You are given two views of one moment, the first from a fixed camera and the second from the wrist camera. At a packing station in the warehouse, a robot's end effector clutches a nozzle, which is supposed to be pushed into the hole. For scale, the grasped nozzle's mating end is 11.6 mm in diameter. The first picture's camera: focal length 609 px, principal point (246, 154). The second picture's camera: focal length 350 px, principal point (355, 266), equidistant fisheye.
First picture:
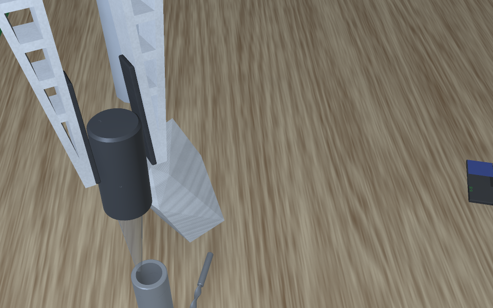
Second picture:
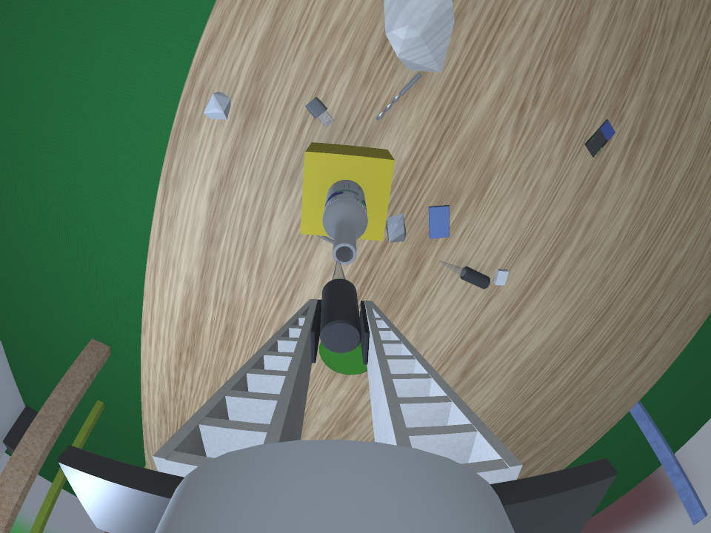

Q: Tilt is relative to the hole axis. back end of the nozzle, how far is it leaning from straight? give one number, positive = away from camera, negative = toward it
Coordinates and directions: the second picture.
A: -3°

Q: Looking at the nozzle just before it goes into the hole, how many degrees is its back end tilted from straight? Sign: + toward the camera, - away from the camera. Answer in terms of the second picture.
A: +3°

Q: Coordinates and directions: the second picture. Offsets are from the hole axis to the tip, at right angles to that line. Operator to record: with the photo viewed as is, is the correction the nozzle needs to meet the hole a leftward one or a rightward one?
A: Rightward

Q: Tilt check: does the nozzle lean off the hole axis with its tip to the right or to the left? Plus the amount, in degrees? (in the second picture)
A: 2° left

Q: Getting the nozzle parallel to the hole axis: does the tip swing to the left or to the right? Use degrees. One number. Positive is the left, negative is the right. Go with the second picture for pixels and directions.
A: -2

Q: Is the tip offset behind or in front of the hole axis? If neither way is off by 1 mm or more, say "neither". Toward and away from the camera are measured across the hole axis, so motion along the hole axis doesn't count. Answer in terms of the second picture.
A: Behind

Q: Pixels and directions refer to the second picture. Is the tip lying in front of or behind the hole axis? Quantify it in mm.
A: 1.7 mm behind
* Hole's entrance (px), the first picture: (149, 273)
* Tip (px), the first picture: (139, 269)
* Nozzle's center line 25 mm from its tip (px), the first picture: (132, 231)
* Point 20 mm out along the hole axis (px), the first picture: (143, 246)
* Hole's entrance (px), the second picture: (344, 254)
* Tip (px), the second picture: (338, 261)
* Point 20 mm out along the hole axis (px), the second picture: (344, 268)
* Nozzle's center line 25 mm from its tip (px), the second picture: (338, 279)
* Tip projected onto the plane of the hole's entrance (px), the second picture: (338, 256)
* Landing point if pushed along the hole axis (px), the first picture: (141, 279)

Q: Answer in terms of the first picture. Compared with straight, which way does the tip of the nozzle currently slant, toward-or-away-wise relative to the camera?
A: Toward the camera

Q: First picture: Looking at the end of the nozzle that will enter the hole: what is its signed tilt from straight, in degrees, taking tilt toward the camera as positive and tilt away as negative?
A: 3°
